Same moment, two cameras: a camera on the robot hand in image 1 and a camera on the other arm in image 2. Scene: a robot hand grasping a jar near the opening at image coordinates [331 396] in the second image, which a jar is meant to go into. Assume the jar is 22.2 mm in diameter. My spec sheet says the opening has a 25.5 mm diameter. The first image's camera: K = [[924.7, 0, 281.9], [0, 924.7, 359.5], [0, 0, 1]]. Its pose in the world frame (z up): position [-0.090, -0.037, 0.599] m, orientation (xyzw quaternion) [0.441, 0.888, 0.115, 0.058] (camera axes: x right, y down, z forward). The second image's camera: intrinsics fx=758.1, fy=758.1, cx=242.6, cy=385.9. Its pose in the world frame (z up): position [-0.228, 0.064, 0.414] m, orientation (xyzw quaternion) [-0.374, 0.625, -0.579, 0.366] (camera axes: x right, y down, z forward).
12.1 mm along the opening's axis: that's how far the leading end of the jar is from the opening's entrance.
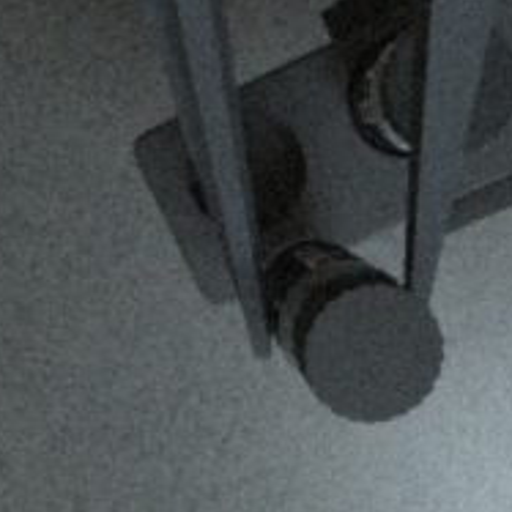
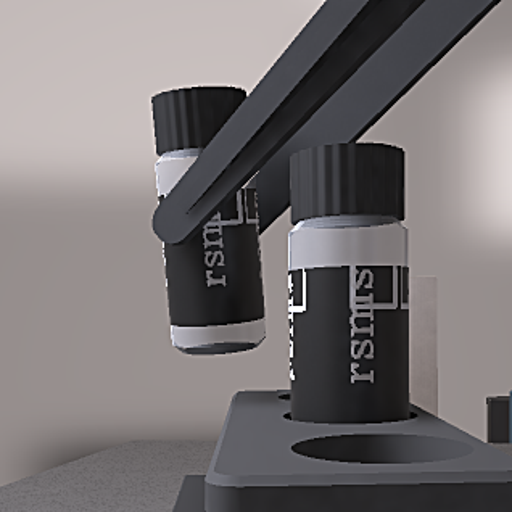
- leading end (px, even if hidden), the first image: (307, 290)
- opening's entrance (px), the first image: (246, 172)
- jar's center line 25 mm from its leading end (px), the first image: (331, 313)
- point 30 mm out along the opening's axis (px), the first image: (243, 180)
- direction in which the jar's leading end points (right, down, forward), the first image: [-0.15, -0.24, 0.96]
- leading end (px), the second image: (220, 348)
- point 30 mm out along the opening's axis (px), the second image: (329, 269)
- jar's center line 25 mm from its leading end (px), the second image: (211, 240)
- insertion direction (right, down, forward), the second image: [0.02, 1.00, 0.08]
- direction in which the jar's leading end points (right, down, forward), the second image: [0.08, 0.98, 0.20]
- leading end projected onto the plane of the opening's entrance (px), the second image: (221, 399)
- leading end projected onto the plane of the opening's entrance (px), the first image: (305, 280)

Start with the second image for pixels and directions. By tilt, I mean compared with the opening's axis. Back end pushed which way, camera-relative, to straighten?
Away from the camera.

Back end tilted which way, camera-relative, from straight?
Toward the camera.

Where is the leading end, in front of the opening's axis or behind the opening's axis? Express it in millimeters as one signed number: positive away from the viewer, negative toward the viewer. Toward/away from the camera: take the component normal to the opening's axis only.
-2.2

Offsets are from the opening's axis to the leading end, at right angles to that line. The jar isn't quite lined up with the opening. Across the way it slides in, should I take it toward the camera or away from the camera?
away

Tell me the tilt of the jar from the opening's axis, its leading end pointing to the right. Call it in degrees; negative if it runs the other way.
+2.8

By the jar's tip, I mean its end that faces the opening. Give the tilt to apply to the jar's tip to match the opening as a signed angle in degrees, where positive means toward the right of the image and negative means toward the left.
-2.8°

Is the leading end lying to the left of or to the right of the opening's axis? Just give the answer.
left

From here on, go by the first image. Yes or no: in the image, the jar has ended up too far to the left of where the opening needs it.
No
